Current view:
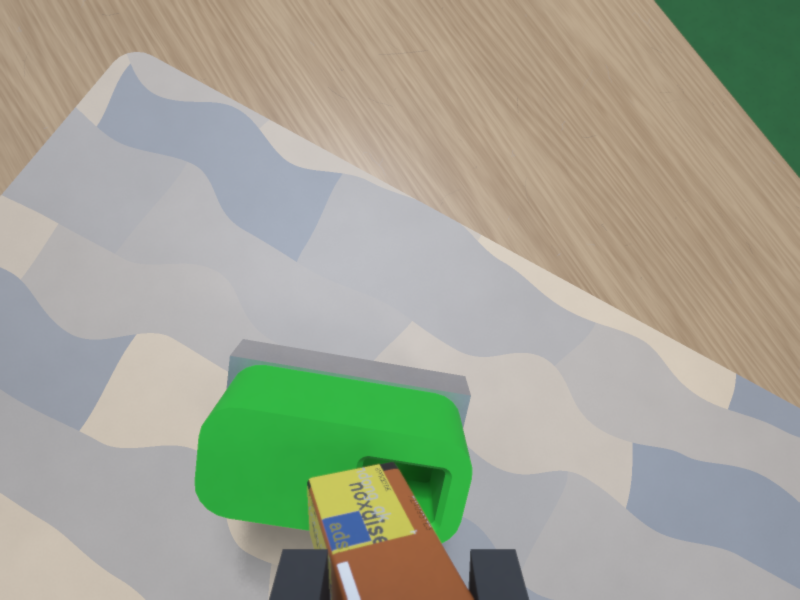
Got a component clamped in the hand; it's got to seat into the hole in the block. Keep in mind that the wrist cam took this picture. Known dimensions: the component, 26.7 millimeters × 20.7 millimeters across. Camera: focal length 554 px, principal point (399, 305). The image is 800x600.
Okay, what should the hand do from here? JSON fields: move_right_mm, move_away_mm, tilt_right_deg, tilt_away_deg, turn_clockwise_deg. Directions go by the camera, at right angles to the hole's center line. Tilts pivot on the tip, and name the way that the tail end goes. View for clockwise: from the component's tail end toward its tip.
{"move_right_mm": 14.4, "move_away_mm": 9.3, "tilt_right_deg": -19, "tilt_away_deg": -2, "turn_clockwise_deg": 10}
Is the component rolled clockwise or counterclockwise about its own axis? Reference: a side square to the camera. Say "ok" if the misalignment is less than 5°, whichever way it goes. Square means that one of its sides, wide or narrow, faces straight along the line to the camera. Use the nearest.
clockwise
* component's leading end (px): (353, 499)
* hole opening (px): (399, 495)
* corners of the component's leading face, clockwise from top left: (306, 478), (396, 461), (395, 517), (309, 537)
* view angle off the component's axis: 40°
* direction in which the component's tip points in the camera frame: [-0.33, -0.31, 0.89]
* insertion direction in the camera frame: [-0.01, -0.28, 0.96]
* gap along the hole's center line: 16.2 mm
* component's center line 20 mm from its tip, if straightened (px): (347, 546)
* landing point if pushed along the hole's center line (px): (356, 468)
